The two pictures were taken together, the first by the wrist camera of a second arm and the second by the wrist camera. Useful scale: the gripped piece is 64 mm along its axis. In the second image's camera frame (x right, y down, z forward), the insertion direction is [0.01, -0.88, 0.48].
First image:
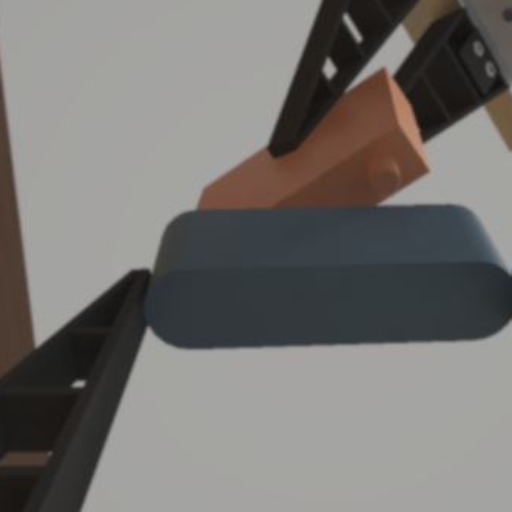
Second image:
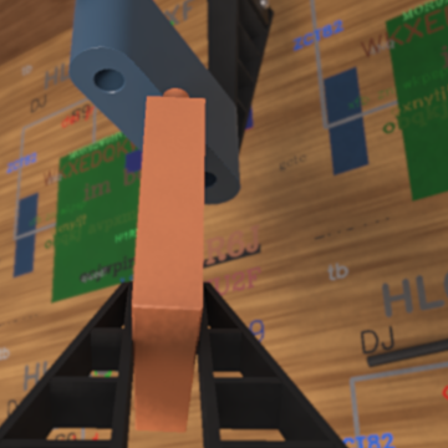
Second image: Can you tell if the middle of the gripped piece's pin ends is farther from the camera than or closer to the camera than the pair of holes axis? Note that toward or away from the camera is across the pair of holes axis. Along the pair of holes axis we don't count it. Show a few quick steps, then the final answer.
The second image: leading end at (172, 161), pair of holes at (160, 135)
The first image: leading end at (297, 238), pair of holes at (328, 243)
Let g be the gap along the axis, d the offset away from the second image's camera, and s the offset to the right in the second image
s ≈ 3.2 mm
In the second image it looks 6.8 mm out along the axis: 0.75 g + 0.66 d - 0.01 s = 6.8
In the first image it looks -6.5 mm across the axis (right is positive): -0.9 d - 0.43 s = -6.5
Solving: g = 4.1 mm, d = 5.7 mm
=> farther
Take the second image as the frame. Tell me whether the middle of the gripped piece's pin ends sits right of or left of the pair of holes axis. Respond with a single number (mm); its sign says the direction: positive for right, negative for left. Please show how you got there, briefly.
Leading end at (172, 161), pair of holes at (160, 135)
Gap along the axis ≈ 4.2 mm
Pushed straight in, it lands at (172, 149)
Its miss has a component of 12.2 px right
Scale that way ≈ 3.78 px/mm
Offset = 12.2 / 3.78 = 3.2 mm
=> +3.2
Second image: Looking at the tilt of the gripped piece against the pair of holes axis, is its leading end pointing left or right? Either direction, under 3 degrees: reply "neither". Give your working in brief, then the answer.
Leading end at (172, 161)
50 mm back along its center line: (165, 325)
If it were straight, that would be at (172, 330)
The difference has a component of 6.5 px left
At about 4.34 px/mm, that's 6.5 / 4.34 = 1.5 mm
Its tail end leans asin(1.5 / 50) = 2° that way, so its leading end points right
=> neither
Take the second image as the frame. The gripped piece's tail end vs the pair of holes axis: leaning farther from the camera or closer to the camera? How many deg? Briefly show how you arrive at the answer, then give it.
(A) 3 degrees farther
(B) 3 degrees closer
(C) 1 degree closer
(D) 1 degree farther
If it were straight, the gripped piece would be seen about 50° from end-on
It's seen about 47° from end-on
Its tail end leans 50 - 47 = 3° closer to the camera, so its leading end points farther from the camera
=> B
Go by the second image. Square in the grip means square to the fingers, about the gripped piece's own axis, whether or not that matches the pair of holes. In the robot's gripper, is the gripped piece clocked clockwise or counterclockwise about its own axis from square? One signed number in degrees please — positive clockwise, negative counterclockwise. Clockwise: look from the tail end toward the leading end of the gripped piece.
+1
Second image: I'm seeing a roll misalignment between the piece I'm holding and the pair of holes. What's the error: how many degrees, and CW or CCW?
34° CW
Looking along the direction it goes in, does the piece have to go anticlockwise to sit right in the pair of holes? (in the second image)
Yes
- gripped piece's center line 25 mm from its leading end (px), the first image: (300, 196)
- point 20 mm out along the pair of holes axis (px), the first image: (323, 209)
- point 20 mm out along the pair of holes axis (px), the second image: (159, 197)
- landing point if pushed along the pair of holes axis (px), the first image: (298, 246)
